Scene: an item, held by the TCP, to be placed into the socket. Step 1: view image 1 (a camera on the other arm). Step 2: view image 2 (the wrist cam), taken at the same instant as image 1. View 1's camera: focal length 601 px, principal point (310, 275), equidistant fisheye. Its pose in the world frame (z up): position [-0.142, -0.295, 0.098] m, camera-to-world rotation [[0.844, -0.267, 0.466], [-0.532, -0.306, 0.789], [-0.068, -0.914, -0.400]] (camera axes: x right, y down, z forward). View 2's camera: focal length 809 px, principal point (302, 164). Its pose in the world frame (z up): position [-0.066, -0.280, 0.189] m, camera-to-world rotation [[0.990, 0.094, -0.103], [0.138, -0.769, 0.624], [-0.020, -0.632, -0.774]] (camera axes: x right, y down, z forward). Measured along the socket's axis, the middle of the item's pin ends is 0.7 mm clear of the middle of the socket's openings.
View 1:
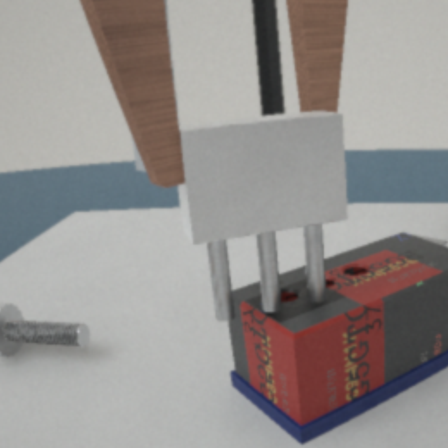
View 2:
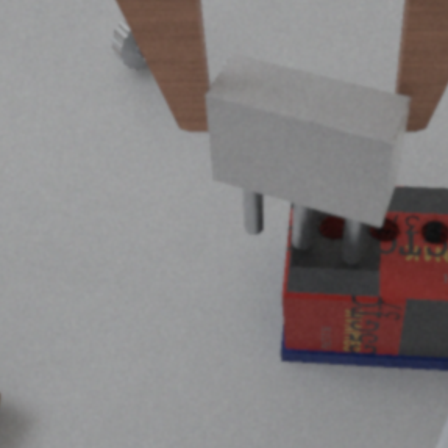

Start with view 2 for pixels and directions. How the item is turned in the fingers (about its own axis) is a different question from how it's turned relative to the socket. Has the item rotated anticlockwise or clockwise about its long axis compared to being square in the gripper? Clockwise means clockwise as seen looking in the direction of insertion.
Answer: clockwise

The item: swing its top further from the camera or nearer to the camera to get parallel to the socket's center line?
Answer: nearer

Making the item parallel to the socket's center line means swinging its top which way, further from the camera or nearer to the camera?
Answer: nearer

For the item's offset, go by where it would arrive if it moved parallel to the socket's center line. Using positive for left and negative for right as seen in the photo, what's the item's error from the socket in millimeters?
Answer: +19 mm

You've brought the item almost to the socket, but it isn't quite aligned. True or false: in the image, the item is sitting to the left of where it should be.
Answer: True

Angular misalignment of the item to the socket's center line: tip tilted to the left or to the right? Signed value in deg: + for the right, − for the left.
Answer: -3

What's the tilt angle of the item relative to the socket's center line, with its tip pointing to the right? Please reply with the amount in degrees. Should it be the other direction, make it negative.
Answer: -3

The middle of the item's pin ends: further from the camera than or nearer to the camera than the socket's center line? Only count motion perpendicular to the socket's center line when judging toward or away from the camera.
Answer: nearer

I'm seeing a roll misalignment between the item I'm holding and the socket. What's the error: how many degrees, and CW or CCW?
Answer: 15° CW

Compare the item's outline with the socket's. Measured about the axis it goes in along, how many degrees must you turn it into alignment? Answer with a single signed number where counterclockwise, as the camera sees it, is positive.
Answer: +15 degrees

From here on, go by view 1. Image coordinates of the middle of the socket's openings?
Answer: (321, 281)

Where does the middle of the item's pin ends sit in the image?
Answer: (272, 308)

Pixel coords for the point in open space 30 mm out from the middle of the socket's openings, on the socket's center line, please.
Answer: (314, 173)

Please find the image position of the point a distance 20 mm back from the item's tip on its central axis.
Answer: (265, 230)

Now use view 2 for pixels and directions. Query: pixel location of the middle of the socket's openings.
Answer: (385, 228)

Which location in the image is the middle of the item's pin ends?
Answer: (302, 241)

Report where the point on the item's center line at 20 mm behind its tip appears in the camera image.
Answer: (304, 185)

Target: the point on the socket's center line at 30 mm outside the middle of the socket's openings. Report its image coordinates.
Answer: (393, 145)

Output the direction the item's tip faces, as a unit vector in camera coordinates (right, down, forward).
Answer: [-0.03, 0.67, 0.74]

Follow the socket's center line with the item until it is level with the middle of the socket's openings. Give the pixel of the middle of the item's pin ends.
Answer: (302, 242)

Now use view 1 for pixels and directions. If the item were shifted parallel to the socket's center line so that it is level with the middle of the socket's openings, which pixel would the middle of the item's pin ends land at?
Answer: (272, 310)

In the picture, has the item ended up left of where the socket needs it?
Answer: Yes

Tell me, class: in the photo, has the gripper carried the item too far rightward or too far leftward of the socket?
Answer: It has carried it too far leftward.
